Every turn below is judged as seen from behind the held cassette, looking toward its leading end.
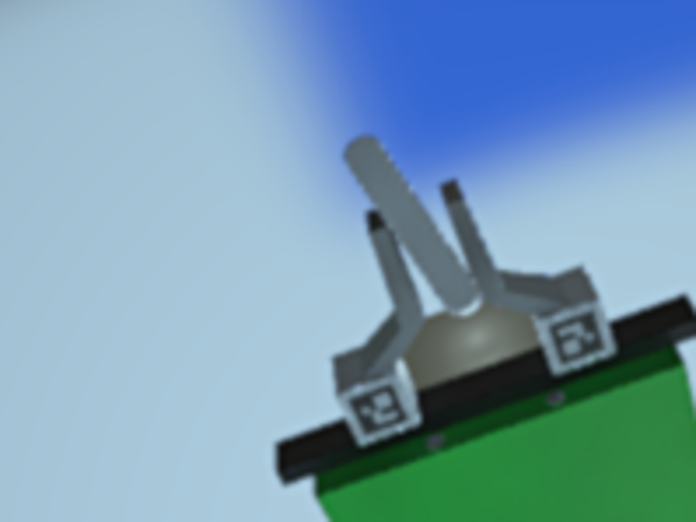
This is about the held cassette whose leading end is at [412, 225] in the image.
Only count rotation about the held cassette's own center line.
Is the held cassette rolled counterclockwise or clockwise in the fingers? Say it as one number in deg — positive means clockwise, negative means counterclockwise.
15.1
